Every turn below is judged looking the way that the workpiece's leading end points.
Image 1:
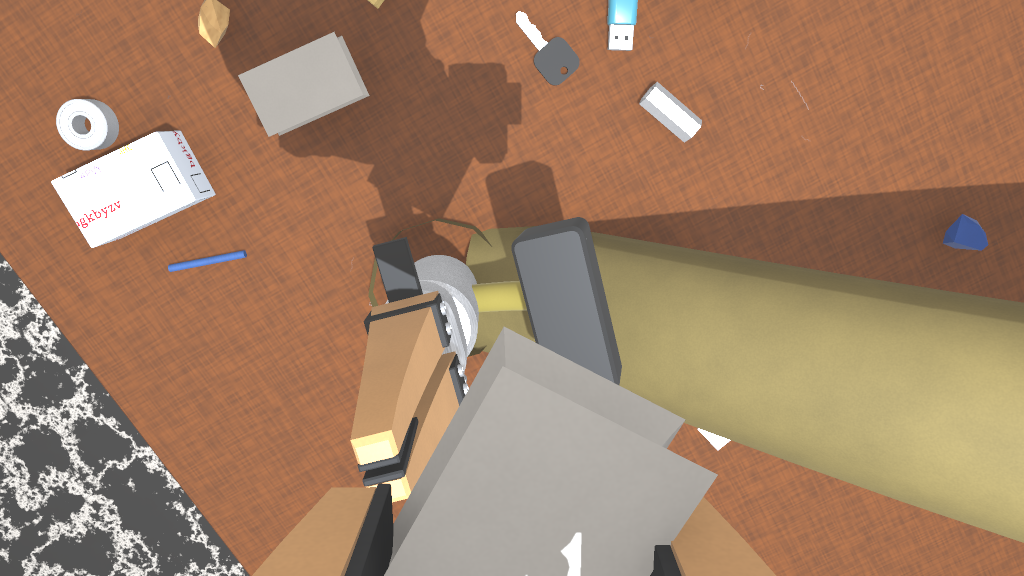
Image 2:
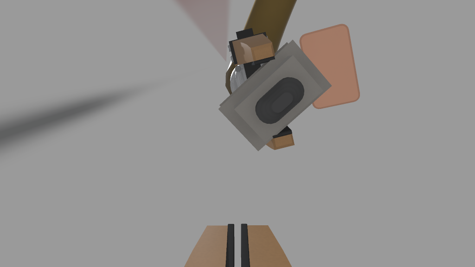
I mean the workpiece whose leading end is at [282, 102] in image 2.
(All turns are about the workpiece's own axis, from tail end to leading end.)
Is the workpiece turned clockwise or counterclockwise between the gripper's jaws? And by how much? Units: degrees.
Clockwise, 29°

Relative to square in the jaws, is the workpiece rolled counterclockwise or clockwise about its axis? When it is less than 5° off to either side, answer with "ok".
Clockwise
